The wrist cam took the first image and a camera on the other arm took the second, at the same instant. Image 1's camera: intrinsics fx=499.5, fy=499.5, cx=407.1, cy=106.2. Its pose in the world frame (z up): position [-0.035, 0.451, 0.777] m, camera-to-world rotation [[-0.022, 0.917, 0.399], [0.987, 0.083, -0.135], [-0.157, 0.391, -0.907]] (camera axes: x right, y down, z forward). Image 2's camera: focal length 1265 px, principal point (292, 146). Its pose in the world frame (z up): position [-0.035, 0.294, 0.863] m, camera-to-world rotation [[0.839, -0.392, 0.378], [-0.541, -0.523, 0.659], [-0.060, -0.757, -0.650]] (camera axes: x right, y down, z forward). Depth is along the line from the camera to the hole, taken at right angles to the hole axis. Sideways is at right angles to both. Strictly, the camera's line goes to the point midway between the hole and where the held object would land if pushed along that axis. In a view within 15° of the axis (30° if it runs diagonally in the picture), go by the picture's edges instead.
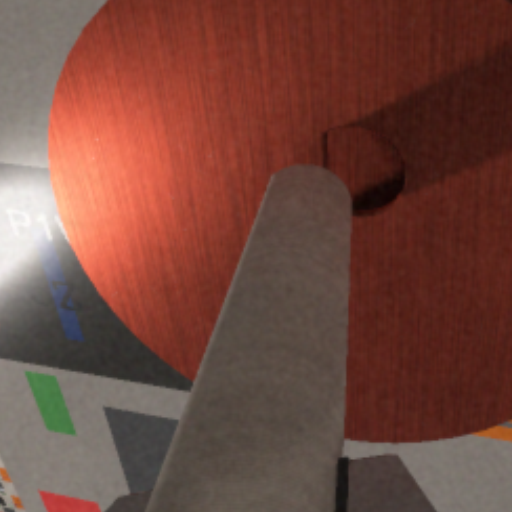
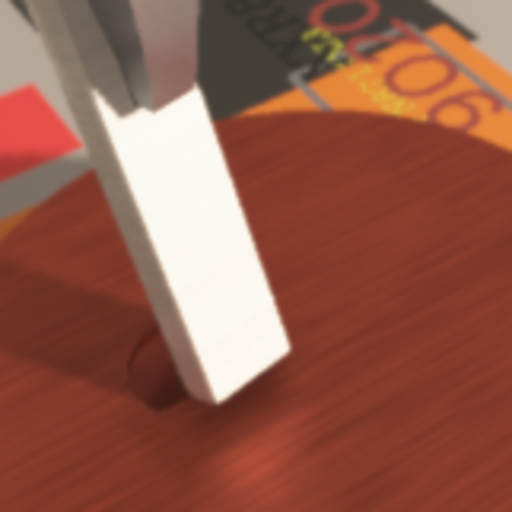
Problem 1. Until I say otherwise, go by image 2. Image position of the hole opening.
(184, 364)
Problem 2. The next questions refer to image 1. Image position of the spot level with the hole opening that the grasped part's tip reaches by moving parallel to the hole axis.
(313, 191)
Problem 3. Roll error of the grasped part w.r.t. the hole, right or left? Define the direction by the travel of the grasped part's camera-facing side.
left
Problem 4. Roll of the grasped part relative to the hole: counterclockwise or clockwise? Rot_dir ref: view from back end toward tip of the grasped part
counterclockwise
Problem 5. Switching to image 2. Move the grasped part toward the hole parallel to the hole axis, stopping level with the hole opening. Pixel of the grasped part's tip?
(238, 383)
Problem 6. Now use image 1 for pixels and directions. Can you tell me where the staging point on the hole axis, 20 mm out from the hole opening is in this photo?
(324, 235)
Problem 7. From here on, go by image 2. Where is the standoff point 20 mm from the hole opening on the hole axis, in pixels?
(170, 285)
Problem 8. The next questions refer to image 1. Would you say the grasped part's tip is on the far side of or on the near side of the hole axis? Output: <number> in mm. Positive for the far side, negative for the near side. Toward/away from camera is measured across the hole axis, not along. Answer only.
9.0
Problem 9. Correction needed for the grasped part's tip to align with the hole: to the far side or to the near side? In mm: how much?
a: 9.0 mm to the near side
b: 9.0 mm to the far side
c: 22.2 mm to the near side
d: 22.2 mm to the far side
a
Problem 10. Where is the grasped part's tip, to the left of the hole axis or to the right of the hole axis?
left
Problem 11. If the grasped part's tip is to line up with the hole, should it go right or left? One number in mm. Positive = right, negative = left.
5.6
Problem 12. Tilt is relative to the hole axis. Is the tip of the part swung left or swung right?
It's swung left.
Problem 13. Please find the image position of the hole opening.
(355, 172)
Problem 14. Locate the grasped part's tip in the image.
(305, 206)
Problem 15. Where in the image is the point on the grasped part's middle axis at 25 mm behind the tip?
(287, 290)
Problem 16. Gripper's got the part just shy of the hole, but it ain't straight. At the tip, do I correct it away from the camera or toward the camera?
Toward
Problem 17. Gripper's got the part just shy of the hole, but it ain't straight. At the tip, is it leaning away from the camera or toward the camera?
Away
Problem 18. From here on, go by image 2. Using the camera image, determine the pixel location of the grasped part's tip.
(236, 363)
